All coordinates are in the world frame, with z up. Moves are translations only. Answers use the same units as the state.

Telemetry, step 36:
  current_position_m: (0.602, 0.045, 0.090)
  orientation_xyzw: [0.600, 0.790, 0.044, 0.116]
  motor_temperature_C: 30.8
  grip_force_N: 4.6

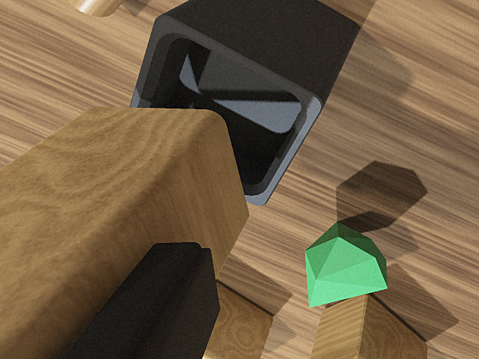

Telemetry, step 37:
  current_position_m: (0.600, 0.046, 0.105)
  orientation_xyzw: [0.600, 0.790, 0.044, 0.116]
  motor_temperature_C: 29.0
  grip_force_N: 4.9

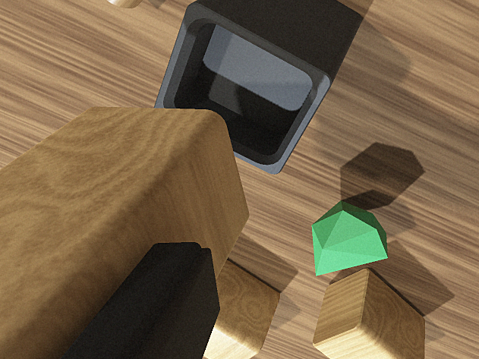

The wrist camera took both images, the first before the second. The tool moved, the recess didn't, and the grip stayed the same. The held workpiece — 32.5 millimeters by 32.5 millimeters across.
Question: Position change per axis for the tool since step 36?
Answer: (-0.002, 0.001, 0.015)
